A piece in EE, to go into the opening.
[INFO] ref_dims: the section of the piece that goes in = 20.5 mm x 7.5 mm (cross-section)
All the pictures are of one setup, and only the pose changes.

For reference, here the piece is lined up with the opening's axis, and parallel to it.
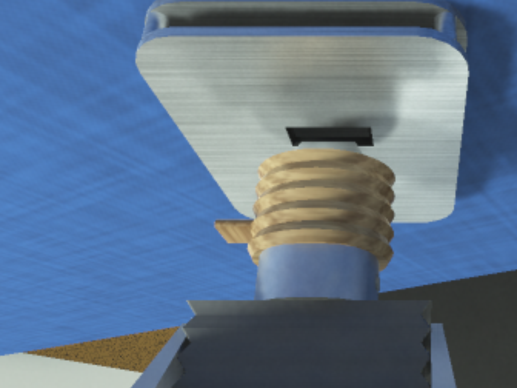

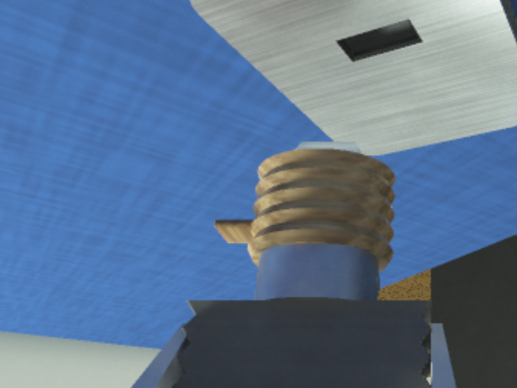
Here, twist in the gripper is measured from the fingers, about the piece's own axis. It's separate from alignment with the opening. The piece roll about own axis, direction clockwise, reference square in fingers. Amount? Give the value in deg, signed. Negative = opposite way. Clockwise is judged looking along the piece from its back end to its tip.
0
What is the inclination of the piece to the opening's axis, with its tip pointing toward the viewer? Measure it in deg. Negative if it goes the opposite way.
-1
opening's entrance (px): (379, 41)
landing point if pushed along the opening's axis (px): (336, 54)

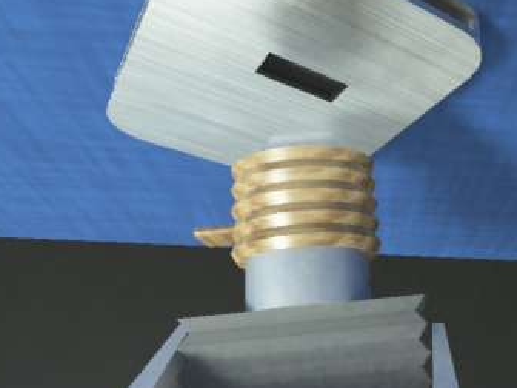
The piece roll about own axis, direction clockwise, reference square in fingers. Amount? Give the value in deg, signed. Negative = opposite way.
0
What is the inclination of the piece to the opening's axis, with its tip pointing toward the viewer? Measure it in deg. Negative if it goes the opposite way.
6
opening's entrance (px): (302, 79)
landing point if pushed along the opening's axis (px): (308, 83)

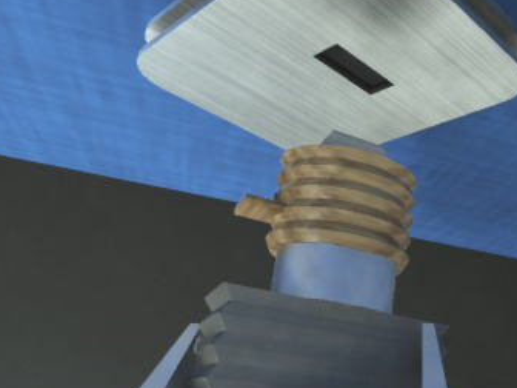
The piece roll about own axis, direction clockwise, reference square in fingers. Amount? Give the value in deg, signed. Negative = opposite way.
30
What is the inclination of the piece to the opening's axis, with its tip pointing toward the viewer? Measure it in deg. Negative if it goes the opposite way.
0
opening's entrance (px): (354, 71)
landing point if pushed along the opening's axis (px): (364, 69)

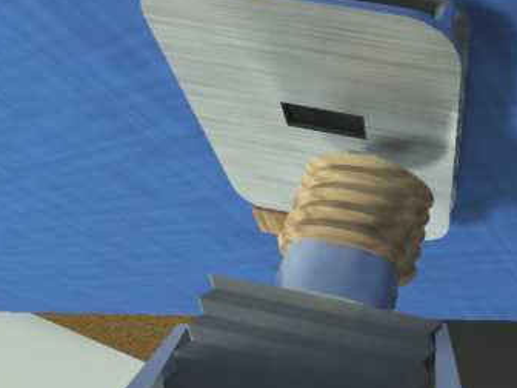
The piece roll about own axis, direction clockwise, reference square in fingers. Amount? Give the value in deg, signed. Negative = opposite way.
1
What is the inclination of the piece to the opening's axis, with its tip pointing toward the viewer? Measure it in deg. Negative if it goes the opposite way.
0
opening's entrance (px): (324, 121)
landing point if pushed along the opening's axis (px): (380, 152)

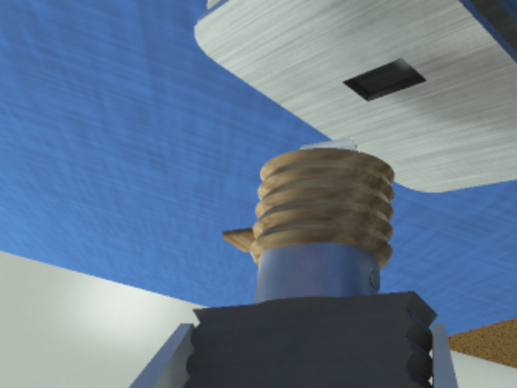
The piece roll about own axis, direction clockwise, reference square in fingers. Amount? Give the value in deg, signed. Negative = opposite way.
-15
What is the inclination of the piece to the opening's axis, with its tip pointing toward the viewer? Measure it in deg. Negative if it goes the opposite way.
-5
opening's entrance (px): (383, 81)
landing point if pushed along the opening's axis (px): (345, 96)

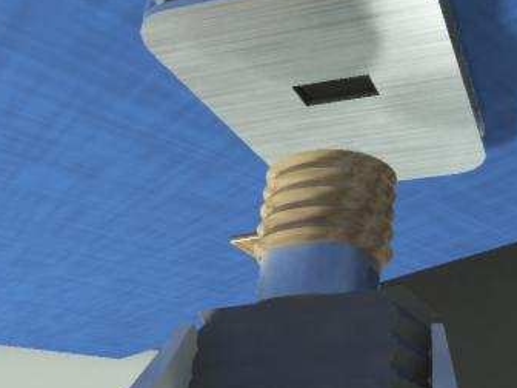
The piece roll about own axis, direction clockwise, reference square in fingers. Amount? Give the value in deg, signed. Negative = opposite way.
-23
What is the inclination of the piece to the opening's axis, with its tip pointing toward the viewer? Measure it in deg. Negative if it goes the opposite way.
-3
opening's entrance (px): (336, 91)
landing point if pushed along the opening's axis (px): (338, 95)

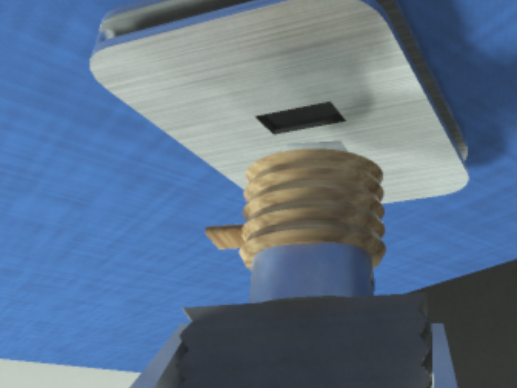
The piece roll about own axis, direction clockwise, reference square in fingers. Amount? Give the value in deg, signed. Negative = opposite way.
0
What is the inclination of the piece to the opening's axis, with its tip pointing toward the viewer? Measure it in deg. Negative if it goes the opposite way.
-2
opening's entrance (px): (300, 118)
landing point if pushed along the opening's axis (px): (318, 123)
